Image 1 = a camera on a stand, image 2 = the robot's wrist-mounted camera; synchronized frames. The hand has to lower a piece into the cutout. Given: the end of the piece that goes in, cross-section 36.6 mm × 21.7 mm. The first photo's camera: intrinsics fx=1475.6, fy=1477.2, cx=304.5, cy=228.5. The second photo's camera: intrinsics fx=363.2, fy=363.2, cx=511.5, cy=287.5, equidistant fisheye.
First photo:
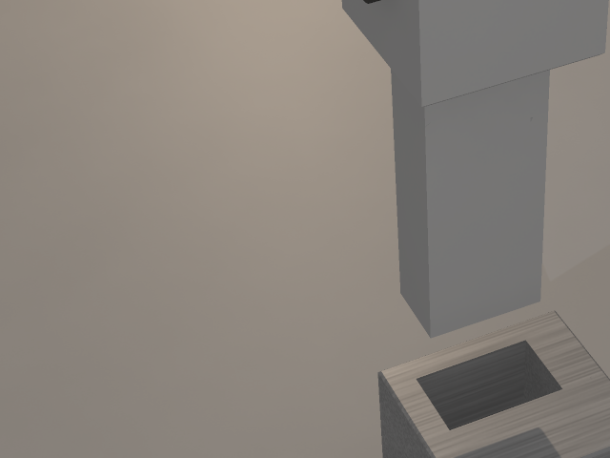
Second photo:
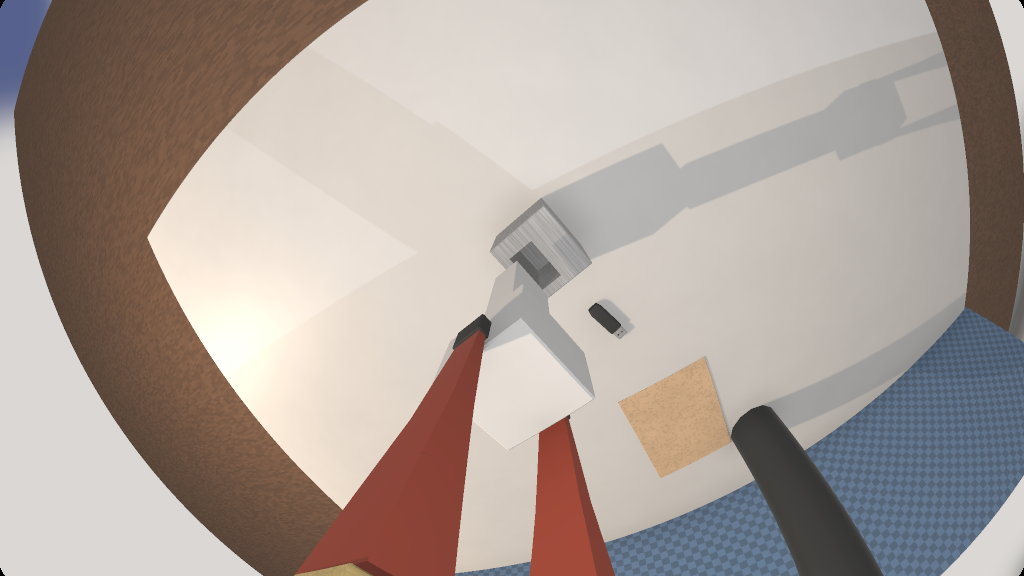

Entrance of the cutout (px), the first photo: (488, 383)
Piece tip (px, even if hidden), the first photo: (469, 300)
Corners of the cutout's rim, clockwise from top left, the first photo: (415, 378), (525, 340), (562, 389), (449, 430)
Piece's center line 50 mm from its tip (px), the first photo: (469, 171)
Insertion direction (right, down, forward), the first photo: [0.07, 0.76, 0.65]
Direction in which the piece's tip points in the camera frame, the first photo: [0.07, 0.76, 0.65]
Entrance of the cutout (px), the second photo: (535, 267)
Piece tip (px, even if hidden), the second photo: (521, 286)
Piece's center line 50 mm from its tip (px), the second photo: (519, 312)
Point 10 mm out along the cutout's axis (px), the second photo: (535, 270)
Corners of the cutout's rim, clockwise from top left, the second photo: (509, 259), (531, 240), (561, 275), (539, 292)
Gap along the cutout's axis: 23.3 mm
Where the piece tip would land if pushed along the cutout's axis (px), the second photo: (522, 277)
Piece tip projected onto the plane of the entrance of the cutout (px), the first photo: (469, 353)

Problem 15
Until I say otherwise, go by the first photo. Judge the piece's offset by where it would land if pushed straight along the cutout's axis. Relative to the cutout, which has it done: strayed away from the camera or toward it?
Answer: away

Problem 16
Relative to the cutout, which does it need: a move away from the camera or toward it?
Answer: toward
